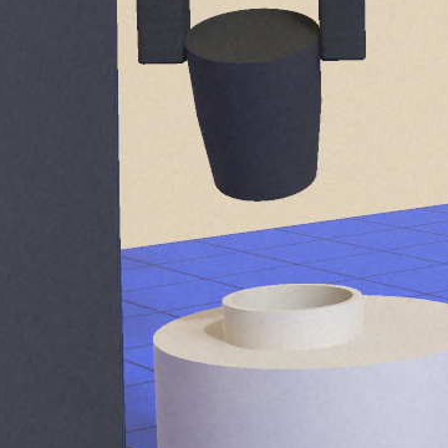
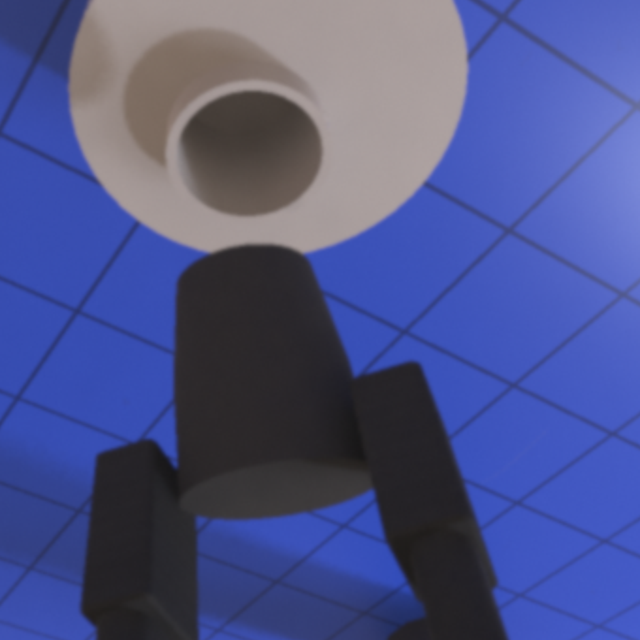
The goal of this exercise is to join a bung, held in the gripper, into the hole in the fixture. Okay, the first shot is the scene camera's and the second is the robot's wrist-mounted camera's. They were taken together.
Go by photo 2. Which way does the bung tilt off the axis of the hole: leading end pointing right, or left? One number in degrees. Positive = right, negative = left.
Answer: -5
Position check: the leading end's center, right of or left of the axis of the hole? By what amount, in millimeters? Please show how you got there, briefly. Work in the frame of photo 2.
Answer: Leading end at [244, 280], hole at [249, 156]
Gap along the axis ≈ 28.7 mm
Pushed straight in, it lands at [237, 187]
Its miss has a component of 14.7 px left
Scale that way ≈ 5.19 px/mm
Offset = 14.7 / 5.19 = 2.8 mm
Answer: Left, 2.8 mm
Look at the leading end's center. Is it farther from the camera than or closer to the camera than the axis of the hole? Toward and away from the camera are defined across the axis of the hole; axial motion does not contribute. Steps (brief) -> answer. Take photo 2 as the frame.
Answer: Photo 2: leading end at [244, 280], hole at [249, 156]
Photo 1: leading end at [265, 175], hole at [292, 297]
Let g be the gap along the axis, d the offset away from photo 2's camera, and s the offset to the right in photo 2
s ≈ -2.8 mm
In photo 2 it looks 20.4 mm out along the axis: 0.51 g + 0.86 d + 0.02 s = 20.4
In photo 1 it looks 27.1 mm out along the axis: 0.98 g - 0.19 d - 0.07 s = 27.1
Solving: g = 28.8 mm, d = 6.7 mm
Answer: Farther
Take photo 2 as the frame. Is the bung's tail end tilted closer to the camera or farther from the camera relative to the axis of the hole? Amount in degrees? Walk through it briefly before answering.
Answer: If it were straight, the bung would be seen about 40° from end-on
It's seen about 61° from end-on
Its tail end leans 61 - 40 = 21° farther from the camera, so its leading end points closer to the camera
Answer: Farther, 21°
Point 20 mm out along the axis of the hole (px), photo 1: [289, 210]
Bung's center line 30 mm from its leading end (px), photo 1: [253, 53]
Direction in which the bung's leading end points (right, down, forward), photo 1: [0.04, 0.90, 0.44]
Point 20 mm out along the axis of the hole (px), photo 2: [255, 216]
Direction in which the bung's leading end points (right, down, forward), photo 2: [-0.10, -0.81, 0.57]
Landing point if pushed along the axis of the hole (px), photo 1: [270, 302]
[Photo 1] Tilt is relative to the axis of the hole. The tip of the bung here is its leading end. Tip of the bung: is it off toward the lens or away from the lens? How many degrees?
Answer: Away from the lens, 21°
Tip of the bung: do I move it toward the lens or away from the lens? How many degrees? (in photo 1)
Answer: Toward the lens, 21°
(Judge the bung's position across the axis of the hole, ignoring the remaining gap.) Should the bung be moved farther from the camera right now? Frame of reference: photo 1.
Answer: Yes
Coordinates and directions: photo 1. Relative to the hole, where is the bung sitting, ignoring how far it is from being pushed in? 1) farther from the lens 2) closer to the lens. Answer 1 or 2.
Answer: 2
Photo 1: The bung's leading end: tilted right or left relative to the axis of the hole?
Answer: Right
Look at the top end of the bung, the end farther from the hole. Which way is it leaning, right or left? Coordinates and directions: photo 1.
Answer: Left
